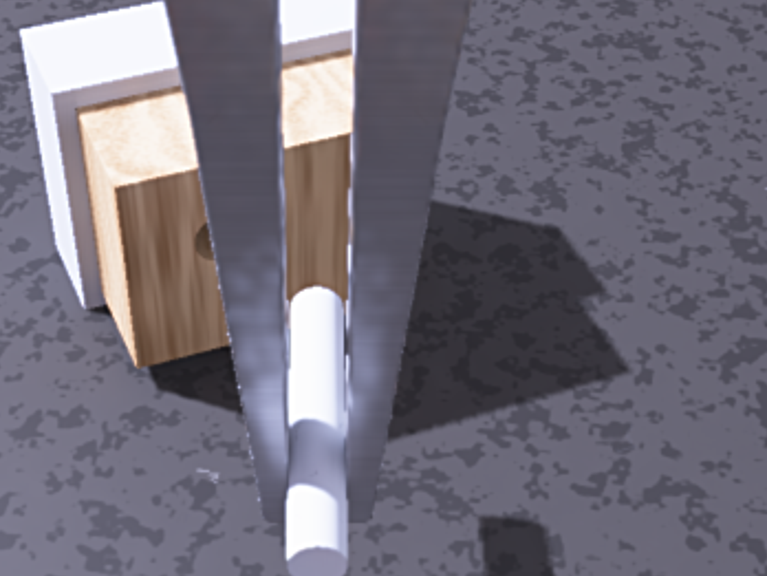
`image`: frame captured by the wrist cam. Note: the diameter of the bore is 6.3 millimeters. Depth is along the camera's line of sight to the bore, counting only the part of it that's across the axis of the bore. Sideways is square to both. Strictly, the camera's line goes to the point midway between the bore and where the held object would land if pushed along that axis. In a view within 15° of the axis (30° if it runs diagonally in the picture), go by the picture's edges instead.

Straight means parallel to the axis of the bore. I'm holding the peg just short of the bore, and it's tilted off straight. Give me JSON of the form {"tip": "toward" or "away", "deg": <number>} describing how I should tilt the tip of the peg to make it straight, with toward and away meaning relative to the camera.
{"tip": "toward", "deg": 9}
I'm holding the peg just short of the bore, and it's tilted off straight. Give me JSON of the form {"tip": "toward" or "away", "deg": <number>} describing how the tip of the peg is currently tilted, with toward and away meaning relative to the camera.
{"tip": "away", "deg": 9}
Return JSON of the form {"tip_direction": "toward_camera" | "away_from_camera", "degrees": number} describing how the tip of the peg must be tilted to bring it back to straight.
{"tip_direction": "toward_camera", "degrees": 9}
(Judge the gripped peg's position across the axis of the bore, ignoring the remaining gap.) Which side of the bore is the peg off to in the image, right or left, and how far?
Right, 5 mm
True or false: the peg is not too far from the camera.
True
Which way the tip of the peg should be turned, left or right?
It should be turned to the left.
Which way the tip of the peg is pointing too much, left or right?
It points too much to the right.
